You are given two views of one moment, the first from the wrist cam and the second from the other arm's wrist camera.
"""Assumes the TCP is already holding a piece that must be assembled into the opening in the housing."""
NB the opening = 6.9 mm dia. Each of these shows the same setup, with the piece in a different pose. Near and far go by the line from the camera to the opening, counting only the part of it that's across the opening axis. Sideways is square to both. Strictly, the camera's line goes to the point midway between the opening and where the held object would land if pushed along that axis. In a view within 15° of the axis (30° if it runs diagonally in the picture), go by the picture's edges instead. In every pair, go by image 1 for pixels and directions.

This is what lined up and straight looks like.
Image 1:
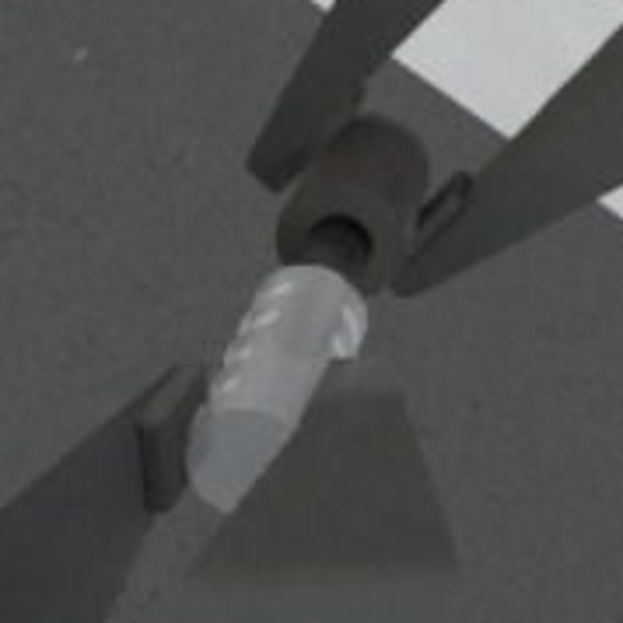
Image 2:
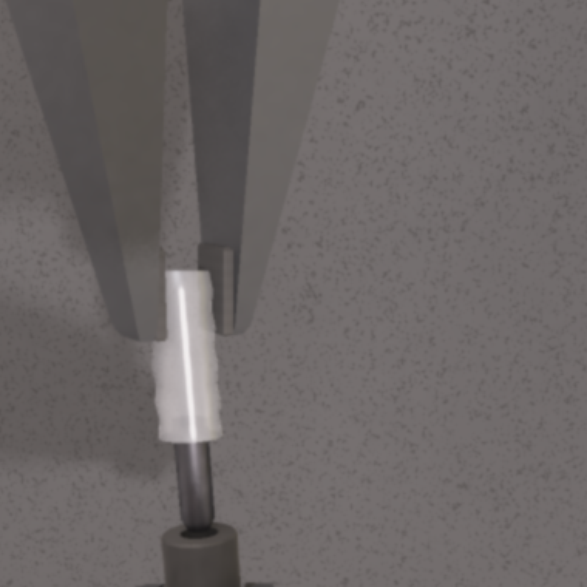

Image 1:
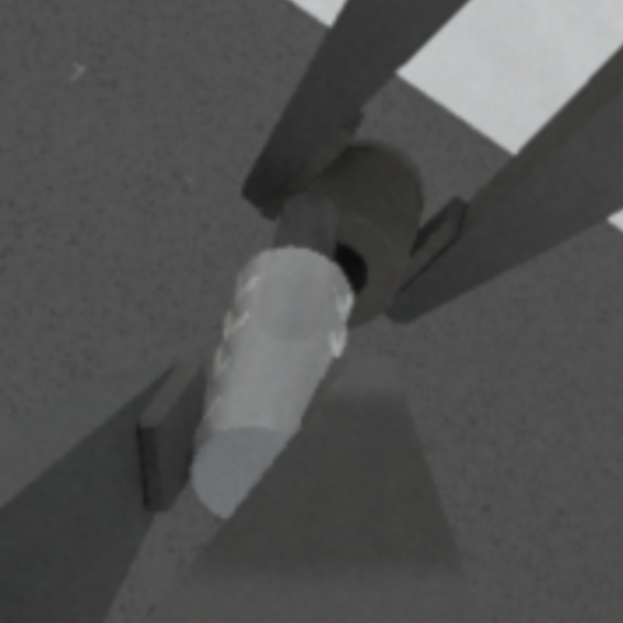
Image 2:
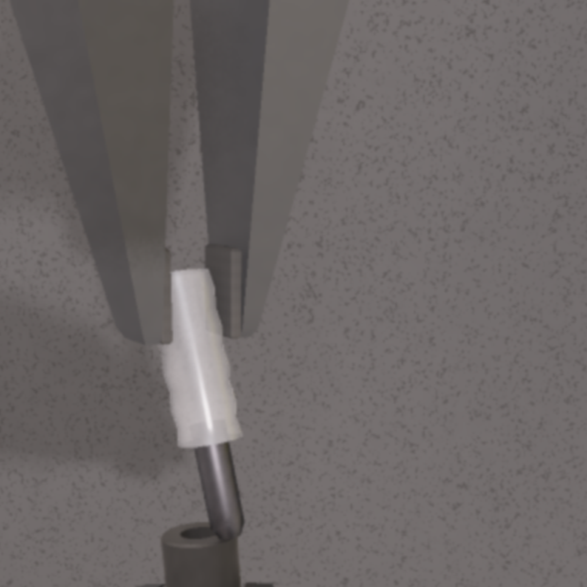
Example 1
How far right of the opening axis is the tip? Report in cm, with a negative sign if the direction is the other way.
-0.5
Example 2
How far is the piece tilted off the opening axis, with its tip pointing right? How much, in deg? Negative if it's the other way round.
-6

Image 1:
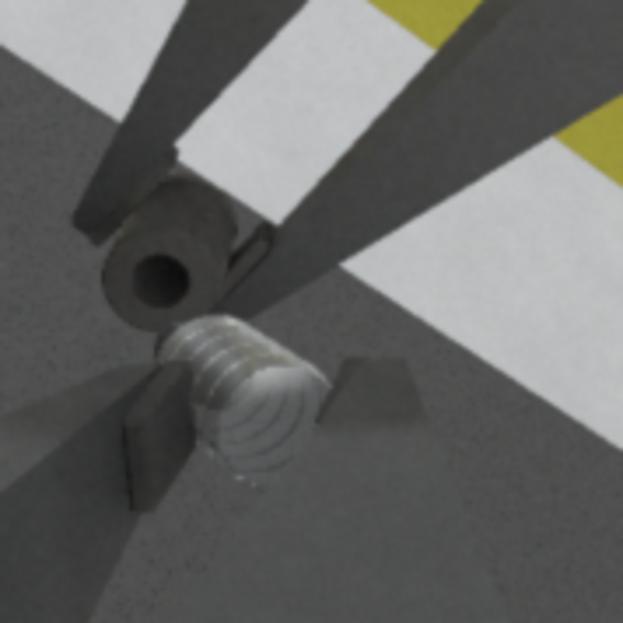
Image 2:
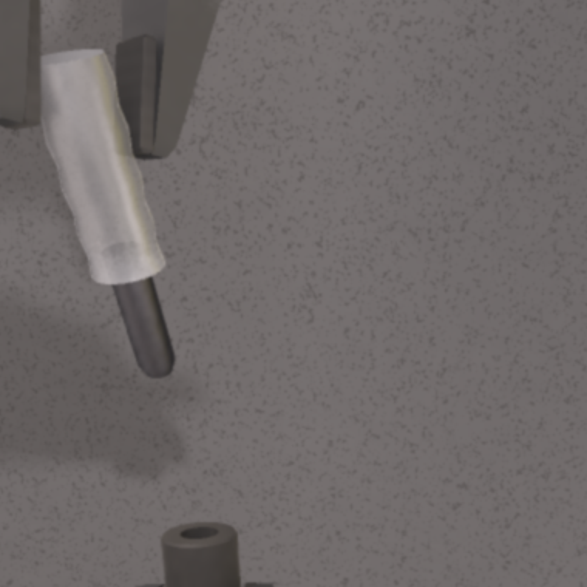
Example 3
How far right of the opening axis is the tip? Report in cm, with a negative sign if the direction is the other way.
0.5
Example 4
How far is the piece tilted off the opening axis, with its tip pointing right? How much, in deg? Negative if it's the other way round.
-12

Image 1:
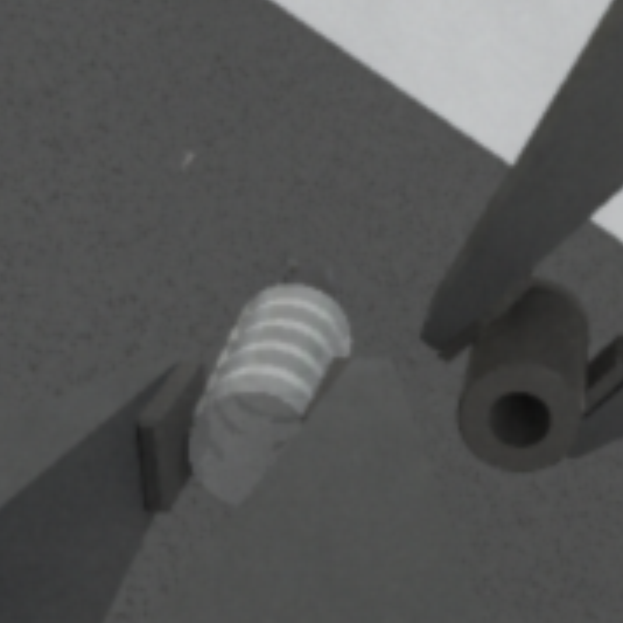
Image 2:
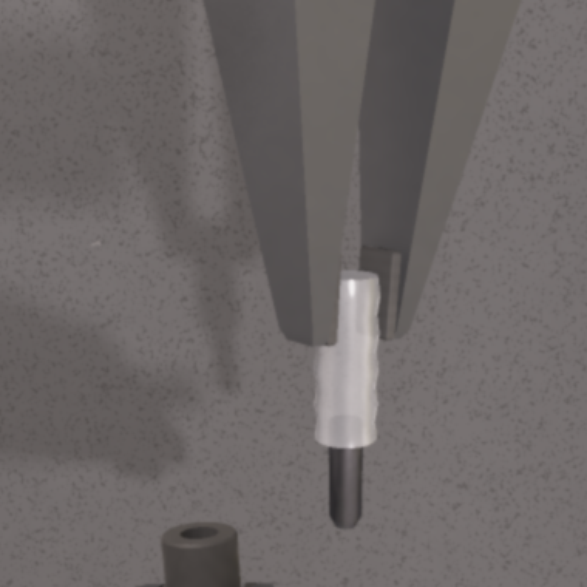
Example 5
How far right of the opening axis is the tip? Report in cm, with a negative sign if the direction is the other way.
-2.5
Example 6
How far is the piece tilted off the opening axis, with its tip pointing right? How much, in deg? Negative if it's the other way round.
-2

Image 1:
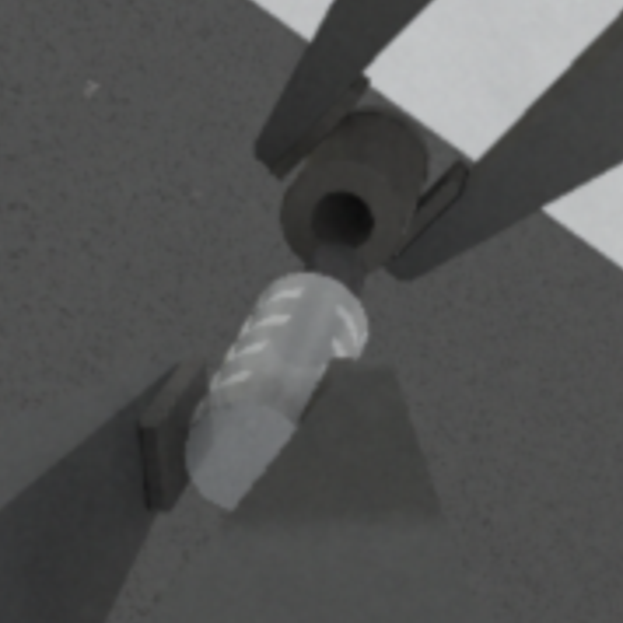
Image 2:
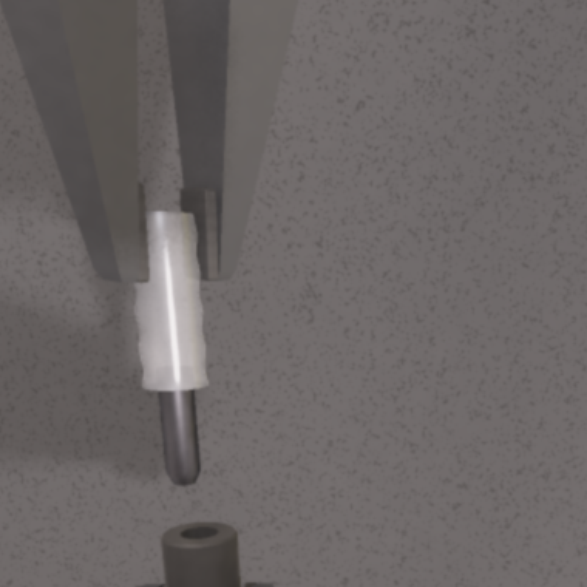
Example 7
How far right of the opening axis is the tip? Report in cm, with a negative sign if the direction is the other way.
0.2
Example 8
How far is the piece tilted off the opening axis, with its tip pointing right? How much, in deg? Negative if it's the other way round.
0
